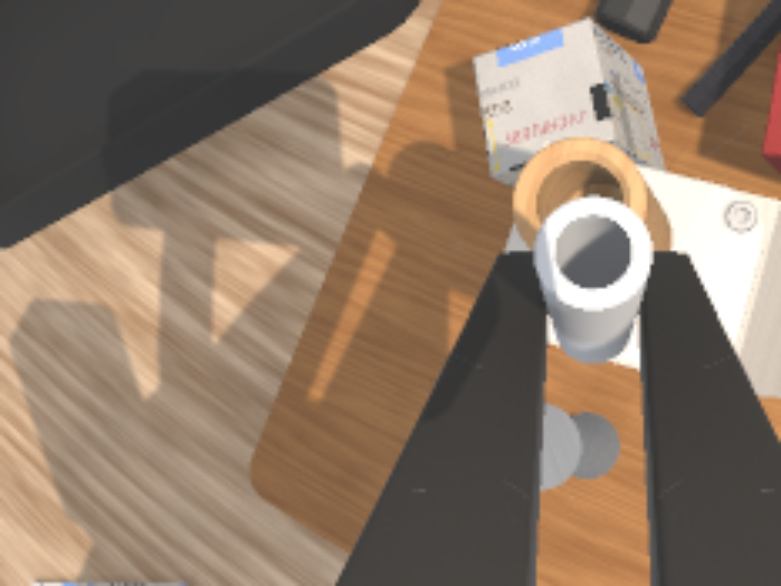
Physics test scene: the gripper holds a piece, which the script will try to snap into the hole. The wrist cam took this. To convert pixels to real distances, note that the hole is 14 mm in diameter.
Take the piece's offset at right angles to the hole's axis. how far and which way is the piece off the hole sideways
3 mm right
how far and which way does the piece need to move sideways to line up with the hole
3 mm left
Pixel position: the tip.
(593, 326)
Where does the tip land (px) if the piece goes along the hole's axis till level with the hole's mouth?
(596, 327)
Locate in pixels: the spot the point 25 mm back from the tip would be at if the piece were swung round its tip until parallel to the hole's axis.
(563, 320)
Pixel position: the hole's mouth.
(578, 202)
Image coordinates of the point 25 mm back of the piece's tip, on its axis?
(593, 302)
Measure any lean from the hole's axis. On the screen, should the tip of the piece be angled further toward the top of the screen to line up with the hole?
Yes
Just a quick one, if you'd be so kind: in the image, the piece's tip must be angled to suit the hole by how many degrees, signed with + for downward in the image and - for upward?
-5°
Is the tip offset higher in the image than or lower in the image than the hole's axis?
lower
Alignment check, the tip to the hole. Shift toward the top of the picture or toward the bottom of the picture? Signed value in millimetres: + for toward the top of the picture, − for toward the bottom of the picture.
20
